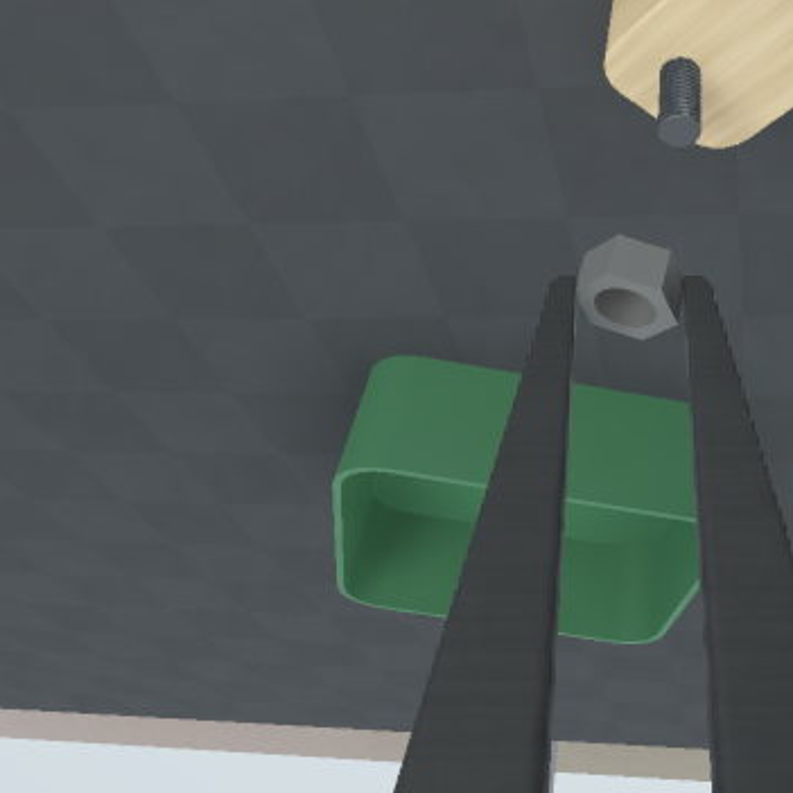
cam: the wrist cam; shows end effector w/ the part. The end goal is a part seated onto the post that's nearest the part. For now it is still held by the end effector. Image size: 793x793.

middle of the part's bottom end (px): [636, 267]
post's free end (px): [679, 132]
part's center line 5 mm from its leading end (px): [628, 296]
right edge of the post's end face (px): [700, 133]
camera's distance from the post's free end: 14.1 cm
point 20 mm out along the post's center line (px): [676, 221]
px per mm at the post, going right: 5.7
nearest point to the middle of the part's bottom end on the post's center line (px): [675, 284]
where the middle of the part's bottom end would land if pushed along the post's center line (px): [646, 115]
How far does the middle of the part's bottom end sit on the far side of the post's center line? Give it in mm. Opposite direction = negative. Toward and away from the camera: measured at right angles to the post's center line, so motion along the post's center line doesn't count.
-4
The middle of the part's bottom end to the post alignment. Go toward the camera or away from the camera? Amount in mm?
away, 4 mm
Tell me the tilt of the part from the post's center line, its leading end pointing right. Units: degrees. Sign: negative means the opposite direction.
+9.2
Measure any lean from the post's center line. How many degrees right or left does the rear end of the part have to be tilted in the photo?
9.2° right.
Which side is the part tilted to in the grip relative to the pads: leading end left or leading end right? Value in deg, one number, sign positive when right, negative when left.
+12.9
